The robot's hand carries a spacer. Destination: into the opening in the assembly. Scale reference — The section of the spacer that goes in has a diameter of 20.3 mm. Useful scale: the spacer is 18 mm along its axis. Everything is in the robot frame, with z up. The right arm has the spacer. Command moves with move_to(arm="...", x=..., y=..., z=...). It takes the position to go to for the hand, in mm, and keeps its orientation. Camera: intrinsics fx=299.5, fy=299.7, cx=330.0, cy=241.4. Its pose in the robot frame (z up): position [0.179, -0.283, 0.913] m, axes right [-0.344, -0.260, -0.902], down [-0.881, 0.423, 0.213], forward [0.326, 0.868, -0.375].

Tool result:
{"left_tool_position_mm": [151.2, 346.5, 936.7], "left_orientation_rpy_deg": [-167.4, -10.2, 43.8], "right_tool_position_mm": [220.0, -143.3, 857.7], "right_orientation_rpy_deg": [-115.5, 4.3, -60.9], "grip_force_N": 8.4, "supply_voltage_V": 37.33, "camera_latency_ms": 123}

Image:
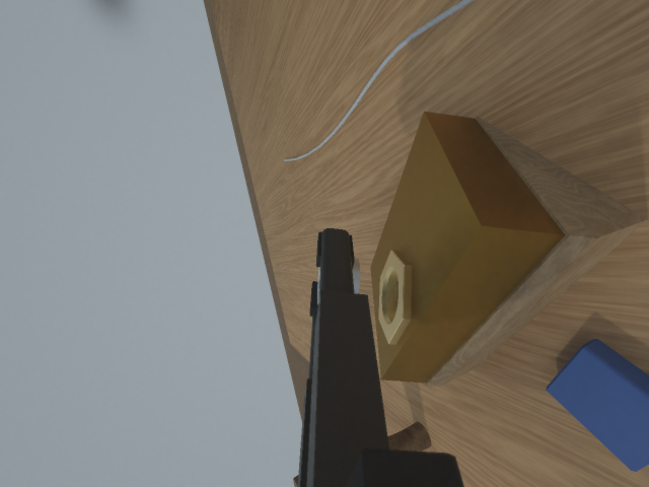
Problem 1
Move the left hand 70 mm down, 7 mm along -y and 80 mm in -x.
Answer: move_to(arm="left", x=71.2, y=339.5, z=866.7)
